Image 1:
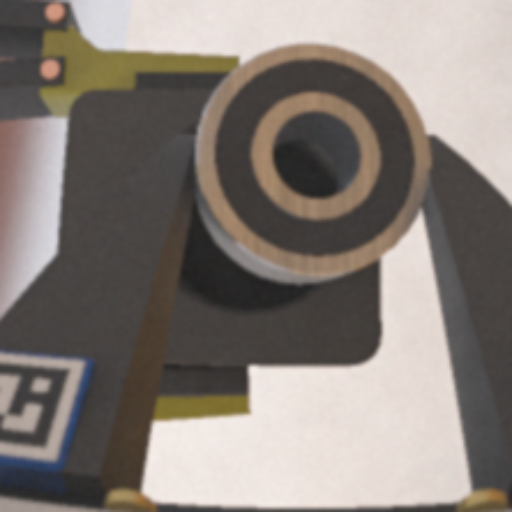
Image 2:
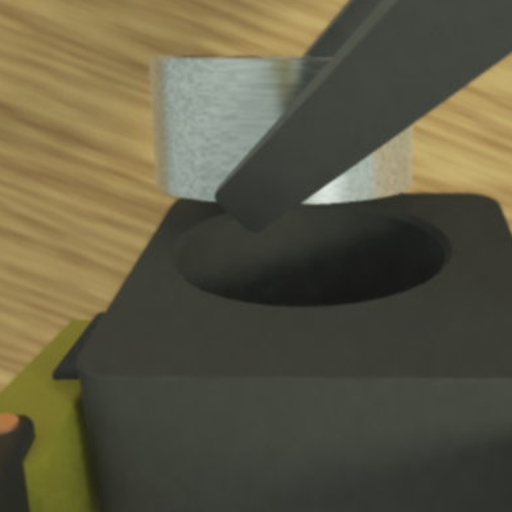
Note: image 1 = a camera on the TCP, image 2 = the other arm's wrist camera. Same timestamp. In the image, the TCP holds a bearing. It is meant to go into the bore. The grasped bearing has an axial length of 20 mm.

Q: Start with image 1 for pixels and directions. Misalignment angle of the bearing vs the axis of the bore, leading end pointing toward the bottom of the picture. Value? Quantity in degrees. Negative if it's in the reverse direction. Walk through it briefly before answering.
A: Leading end at (299, 178)
20 mm back along its center line: (316, 154)
If it were straight, that would be at (298, 153)
The difference has a component of 1.3 px toward the bottom of the picture
At about 5.5 px/mm, that's 1.3 / 5.5 = 0.2 mm
Its tail end leans asin(0.2 / 20) = 1° that way, so its leading end points toward the top of the picture
Answer: -1
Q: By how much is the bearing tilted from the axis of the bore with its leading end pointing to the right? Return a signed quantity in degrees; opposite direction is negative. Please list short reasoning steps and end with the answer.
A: Leading end at (299, 178)
20 mm back along its center line: (316, 154)
If it were straight, that would be at (298, 153)
The difference has a component of 18.4 px to the right
At about 5.67 px/mm, that's 18.4 / 5.67 = 3.2 mm
Its tail end leans asin(3.2 / 20) = 9° that way, so its leading end points to the left
Answer: -9
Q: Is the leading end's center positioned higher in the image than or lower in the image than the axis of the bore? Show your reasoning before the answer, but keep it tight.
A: Leading end at (299, 178), bore at (248, 208)
Gap along the axis ≈ 7.1 mm
Pushed straight in, it lands at (299, 185)
Its miss has a component of 22.8 px toward the top of the picture
Scale that way ≈ 4.64 px/mm
Offset = 22.8 / 4.64 = 4.9 mm
Answer: higher
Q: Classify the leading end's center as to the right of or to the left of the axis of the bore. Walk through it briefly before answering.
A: Leading end at (299, 178), bore at (248, 208)
Gap along the axis ≈ 7.1 mm
Pushed straight in, it lands at (299, 185)
Its miss has a component of 51.0 px to the right
Scale that way ≈ 4.72 px/mm
Offset = 51.0 / 4.72 = 10.8 mm
Answer: right
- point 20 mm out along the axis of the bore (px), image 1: (240, 188)
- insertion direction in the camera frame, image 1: [0.00, 0.33, 0.94]
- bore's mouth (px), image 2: (311, 246)
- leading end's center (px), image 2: (284, 183)
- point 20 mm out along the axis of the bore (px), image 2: (307, 122)
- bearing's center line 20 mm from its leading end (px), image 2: (283, 59)
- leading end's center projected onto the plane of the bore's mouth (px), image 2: (286, 223)
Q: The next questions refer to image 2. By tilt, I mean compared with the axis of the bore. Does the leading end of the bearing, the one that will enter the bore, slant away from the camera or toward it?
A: toward
